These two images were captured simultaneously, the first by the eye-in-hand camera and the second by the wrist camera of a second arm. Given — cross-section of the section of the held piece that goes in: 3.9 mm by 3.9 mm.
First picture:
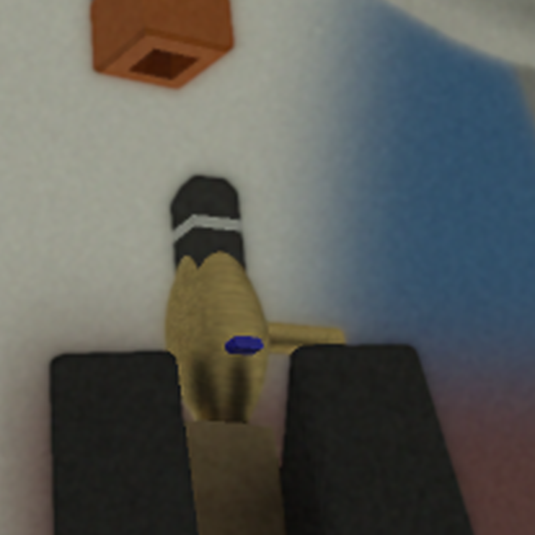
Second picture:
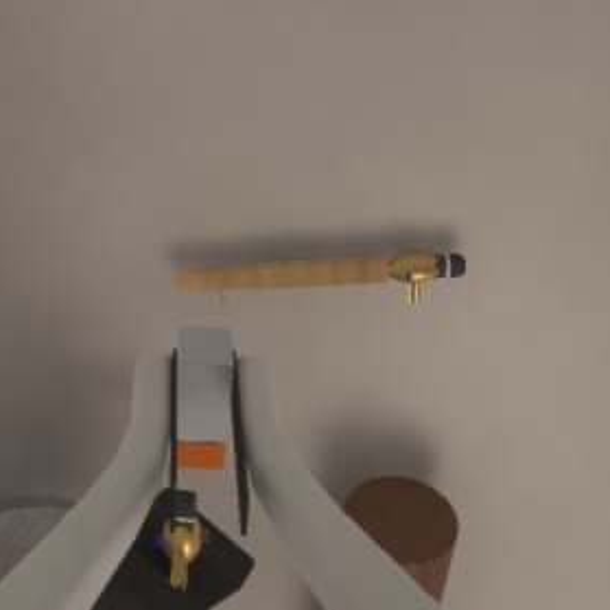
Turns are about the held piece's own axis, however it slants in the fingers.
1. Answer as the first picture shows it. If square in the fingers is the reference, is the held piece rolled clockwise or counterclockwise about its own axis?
Clockwise
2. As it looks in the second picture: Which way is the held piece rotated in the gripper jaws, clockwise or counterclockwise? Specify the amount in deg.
Counterclockwise, 21.8 deg
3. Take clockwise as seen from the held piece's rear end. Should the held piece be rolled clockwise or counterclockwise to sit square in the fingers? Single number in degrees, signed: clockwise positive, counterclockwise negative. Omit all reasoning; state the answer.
-21.8
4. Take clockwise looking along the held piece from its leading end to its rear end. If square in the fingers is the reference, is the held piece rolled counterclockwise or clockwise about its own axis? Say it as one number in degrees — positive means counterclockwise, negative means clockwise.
21.8
